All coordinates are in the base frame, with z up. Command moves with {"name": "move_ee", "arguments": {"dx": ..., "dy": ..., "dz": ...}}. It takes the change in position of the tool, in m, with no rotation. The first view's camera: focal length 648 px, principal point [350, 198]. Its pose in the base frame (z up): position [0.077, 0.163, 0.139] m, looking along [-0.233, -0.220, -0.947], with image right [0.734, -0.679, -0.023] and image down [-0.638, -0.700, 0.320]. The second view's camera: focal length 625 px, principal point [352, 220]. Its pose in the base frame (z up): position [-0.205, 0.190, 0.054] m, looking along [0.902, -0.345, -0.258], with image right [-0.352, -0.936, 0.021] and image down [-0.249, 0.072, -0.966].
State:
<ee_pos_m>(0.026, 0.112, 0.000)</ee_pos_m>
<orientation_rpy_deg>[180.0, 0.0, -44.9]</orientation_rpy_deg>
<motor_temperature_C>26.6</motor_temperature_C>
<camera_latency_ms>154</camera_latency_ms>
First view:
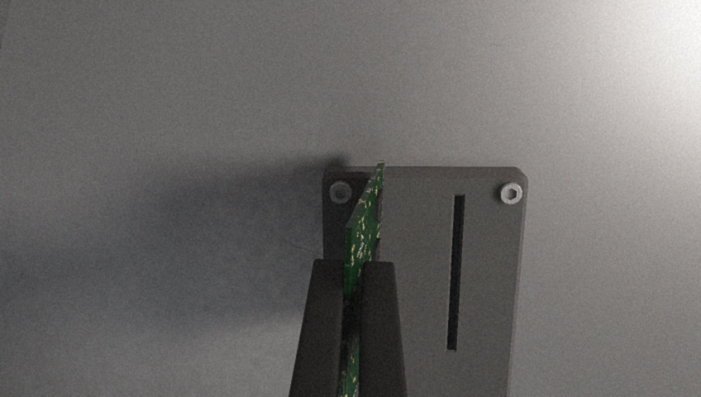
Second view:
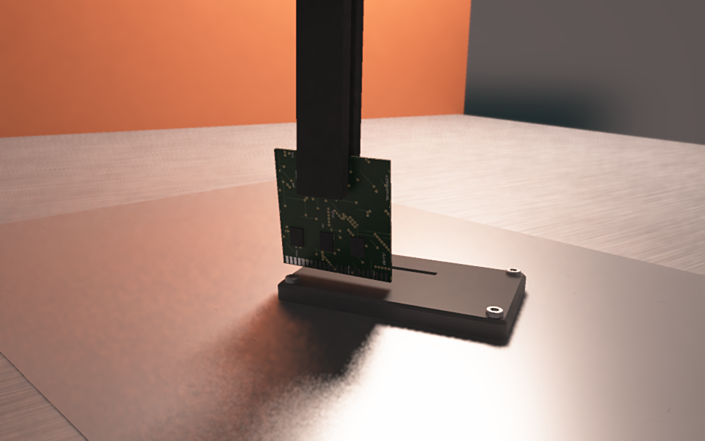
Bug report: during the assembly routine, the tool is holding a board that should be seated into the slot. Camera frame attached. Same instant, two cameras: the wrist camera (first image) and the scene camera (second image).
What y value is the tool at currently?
0.112 m
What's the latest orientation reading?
[180.0, 0.0, -44.9]
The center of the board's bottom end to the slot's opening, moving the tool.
{"name": "move_ee", "arguments": {"dx": 0.009, "dy": -0.024, "dz": -0.003}}
